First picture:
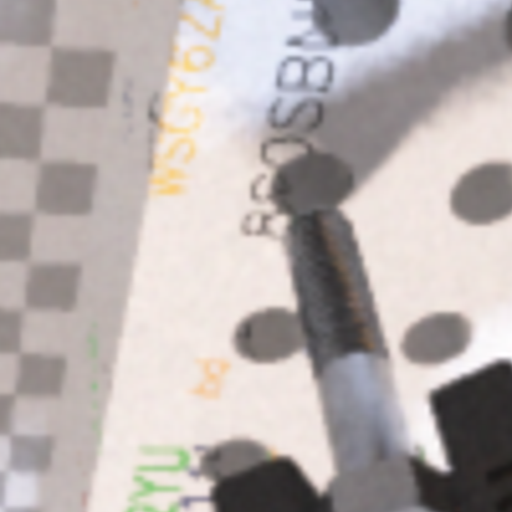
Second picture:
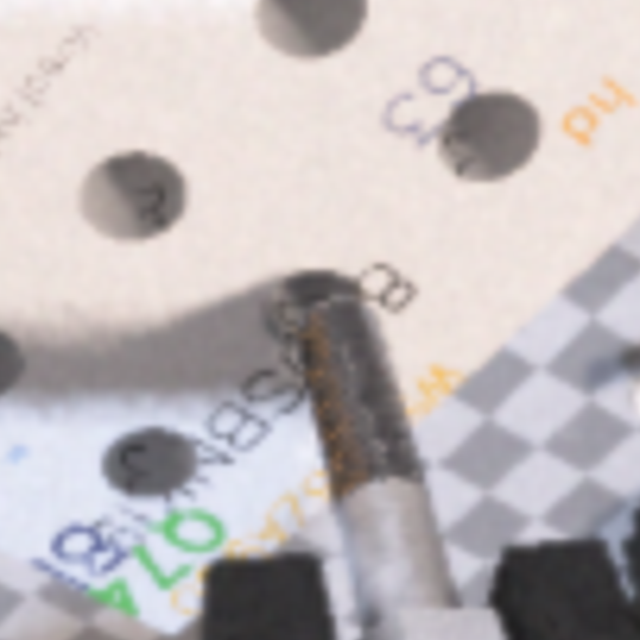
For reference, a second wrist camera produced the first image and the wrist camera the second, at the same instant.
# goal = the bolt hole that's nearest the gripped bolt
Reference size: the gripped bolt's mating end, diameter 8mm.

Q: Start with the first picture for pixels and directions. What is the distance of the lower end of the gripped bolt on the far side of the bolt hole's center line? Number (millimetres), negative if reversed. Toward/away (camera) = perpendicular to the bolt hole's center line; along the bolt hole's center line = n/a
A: 2
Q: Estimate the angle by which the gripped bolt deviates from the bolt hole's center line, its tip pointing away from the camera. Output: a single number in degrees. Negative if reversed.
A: 1
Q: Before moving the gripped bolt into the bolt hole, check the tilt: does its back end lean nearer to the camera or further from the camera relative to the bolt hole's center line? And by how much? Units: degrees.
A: Nearer, 1°
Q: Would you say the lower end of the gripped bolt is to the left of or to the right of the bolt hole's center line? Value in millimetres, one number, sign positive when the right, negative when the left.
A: -1
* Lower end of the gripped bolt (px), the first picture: (317, 232)
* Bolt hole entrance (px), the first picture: (311, 186)
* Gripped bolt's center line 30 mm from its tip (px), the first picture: (368, 433)
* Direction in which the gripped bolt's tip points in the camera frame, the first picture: [-0.05, -0.48, 0.88]
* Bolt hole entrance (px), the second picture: (313, 310)
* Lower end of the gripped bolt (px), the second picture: (337, 330)
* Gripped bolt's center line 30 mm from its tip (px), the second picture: (400, 575)
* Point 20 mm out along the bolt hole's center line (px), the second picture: (350, 455)
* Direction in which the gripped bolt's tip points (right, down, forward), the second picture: [-0.05, -0.48, 0.88]
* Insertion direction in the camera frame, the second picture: [-0.05, -0.45, 0.89]
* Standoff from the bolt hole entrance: 5 mm
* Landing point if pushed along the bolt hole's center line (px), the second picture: (327, 293)
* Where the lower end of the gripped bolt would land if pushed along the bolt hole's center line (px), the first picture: (308, 201)
